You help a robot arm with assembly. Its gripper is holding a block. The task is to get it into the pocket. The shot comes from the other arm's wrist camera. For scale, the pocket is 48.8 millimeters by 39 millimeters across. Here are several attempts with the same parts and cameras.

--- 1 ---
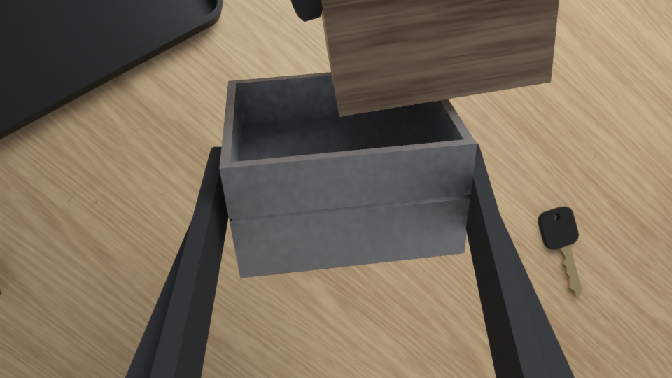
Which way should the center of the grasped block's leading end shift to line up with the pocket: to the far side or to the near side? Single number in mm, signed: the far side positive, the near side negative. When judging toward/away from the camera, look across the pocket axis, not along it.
-16.1

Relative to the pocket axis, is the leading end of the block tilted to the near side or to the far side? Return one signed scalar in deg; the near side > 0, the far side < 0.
-3

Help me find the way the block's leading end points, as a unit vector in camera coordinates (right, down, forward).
[0.13, 0.79, 0.59]

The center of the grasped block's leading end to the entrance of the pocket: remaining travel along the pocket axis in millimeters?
3.9 mm

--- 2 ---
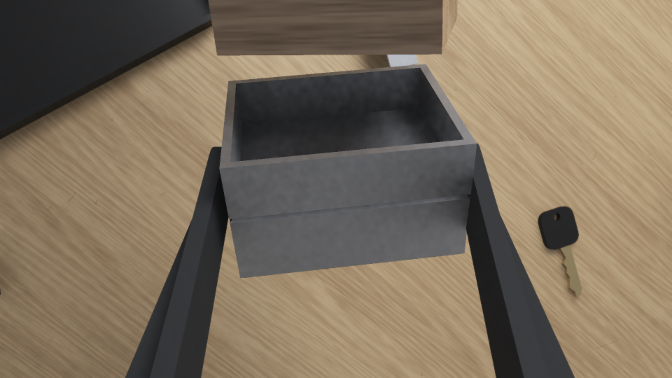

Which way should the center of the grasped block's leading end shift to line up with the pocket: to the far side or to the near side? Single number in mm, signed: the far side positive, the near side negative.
-8.9

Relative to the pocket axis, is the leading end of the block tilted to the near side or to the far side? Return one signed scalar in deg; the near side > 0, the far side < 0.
8

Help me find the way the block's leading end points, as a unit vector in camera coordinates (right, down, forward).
[0.07, 0.89, 0.44]

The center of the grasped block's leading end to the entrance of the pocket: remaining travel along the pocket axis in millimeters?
14.3 mm

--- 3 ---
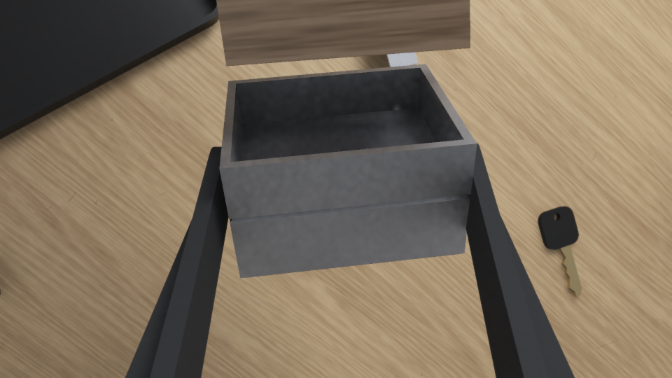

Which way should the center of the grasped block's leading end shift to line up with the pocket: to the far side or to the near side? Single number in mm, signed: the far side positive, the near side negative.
-2.5

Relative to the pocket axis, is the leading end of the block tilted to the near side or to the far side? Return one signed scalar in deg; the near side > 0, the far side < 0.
16

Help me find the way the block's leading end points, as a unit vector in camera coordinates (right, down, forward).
[0.09, 0.94, 0.32]

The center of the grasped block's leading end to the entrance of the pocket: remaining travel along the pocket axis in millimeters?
13.8 mm

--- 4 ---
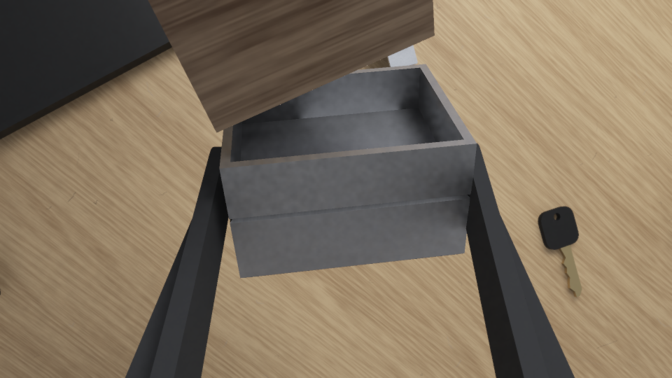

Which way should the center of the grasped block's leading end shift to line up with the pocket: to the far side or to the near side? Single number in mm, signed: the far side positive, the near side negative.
-1.4

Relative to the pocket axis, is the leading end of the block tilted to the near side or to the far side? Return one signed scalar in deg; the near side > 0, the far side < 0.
-19

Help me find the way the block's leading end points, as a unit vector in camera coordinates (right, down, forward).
[0.17, 0.58, 0.79]

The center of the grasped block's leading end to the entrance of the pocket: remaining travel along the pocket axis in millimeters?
18.3 mm

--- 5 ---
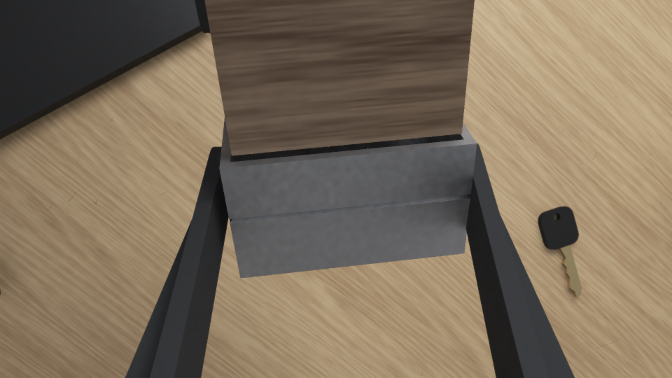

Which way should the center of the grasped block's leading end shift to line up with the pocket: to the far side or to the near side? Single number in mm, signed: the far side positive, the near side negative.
0.0

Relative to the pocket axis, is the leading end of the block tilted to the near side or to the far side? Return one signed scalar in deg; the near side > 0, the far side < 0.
0

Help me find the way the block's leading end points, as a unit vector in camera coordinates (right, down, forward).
[0.04, 0.82, 0.57]

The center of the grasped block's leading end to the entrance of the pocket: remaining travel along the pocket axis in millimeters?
1.1 mm
